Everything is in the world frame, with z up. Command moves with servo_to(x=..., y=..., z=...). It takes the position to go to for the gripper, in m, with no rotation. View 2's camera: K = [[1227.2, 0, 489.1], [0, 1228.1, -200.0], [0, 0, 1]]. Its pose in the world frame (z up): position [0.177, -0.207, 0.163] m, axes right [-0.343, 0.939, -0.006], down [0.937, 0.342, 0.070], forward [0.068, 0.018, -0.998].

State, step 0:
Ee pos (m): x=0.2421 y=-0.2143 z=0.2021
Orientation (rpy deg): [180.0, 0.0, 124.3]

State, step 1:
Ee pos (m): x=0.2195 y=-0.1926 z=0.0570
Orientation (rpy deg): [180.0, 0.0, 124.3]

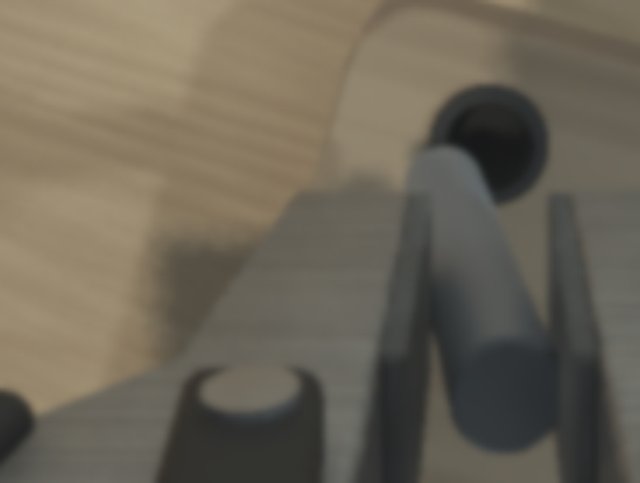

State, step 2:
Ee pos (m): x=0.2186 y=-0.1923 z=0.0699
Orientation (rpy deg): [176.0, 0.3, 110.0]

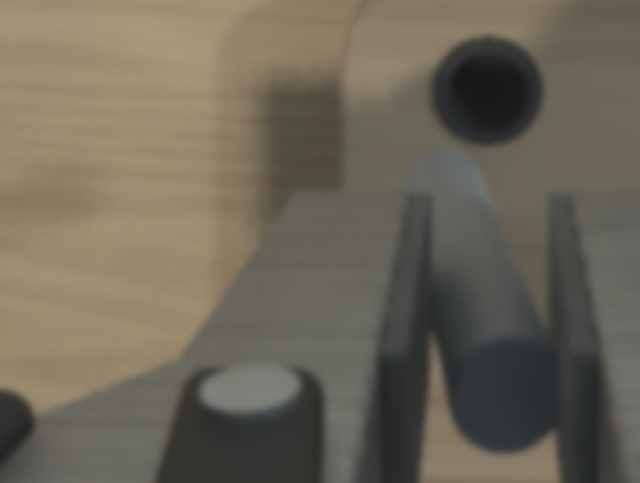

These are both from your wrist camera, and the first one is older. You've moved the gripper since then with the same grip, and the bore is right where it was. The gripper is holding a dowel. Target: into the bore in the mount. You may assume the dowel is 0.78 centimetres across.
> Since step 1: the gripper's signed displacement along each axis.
x=-0.0009 y=0.0003 z=0.0129
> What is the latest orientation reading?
[176.0, 0.3, 110.0]
